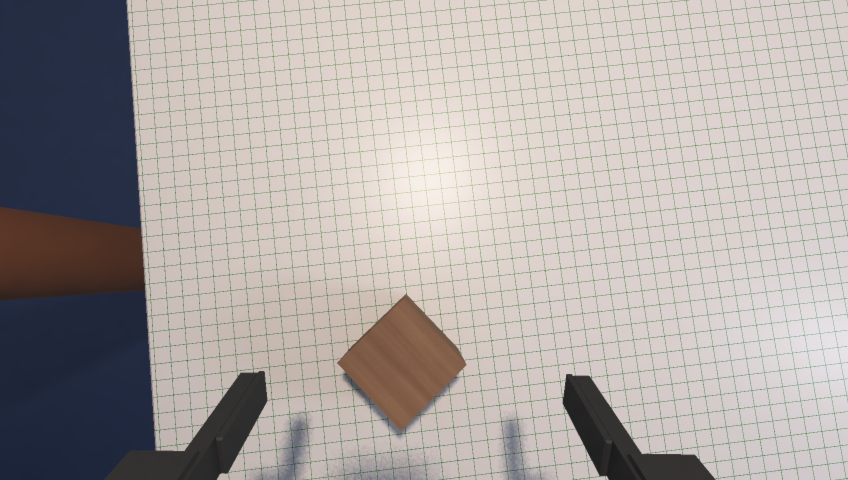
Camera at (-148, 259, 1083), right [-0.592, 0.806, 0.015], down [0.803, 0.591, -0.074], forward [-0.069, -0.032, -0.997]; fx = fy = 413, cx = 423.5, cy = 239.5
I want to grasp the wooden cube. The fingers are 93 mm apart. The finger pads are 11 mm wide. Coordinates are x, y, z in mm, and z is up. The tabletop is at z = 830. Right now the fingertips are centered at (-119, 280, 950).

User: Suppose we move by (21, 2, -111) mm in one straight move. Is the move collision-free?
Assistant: Yes.

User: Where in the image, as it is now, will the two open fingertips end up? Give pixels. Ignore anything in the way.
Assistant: (317, 364) and (478, 366)

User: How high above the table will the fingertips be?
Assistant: 9 mm

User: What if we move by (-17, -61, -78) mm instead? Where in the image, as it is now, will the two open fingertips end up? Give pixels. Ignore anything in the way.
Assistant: (248, 242) and (431, 245)

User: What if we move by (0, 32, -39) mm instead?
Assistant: (364, 406) and (593, 408)

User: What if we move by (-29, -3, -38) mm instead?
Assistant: (338, 296) and (565, 299)

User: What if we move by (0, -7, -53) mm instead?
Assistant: (297, 343) and (509, 345)

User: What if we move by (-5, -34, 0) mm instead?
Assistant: (190, 309) and (485, 312)

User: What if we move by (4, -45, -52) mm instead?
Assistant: (221, 299) and (433, 302)

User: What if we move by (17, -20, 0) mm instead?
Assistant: (181, 389) and (480, 392)

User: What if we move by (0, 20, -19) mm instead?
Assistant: (331, 404) and (590, 406)
